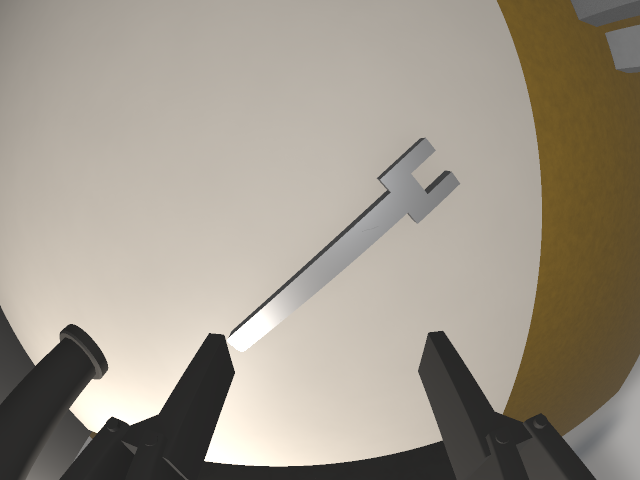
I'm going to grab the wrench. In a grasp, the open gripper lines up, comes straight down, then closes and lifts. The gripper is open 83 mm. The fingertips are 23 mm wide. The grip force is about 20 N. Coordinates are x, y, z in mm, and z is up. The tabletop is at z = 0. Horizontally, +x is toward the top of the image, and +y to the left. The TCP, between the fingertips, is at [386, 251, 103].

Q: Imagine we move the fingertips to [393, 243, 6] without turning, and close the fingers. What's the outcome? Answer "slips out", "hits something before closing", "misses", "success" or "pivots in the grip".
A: slips out

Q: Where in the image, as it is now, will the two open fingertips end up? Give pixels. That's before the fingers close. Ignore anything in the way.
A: [279, 257] and [392, 255]

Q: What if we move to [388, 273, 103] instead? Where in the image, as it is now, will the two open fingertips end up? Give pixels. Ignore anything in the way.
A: [185, 344] and [375, 352]

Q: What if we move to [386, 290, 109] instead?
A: [150, 352] and [332, 369]
